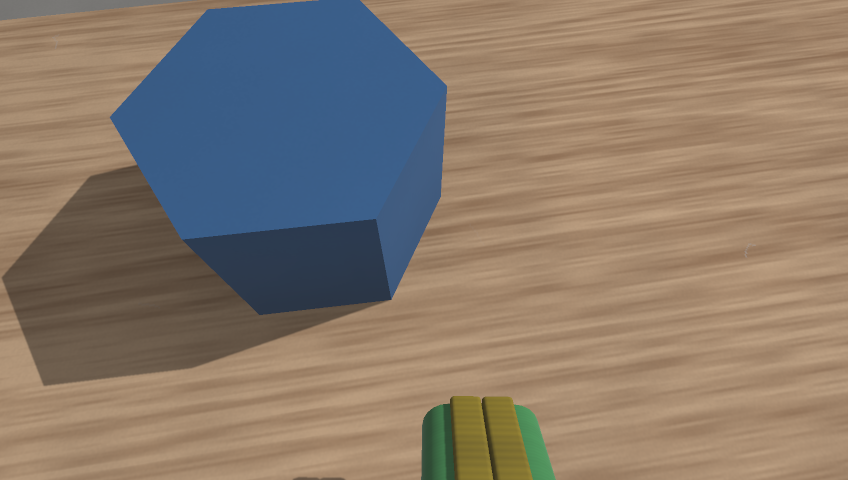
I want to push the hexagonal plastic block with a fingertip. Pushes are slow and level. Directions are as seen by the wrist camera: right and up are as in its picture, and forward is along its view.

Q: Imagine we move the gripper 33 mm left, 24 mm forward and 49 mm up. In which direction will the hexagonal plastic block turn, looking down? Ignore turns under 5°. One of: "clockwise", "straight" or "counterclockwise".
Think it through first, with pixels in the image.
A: The push goes from (478, 450) to (329, 202).
In the image, it goes mostly up.
The center of mass is at (305, 164).
The push's line passes through the center of mass.
Pushing up, through the center of mass, slides it with almost no turn.
Answer: straight
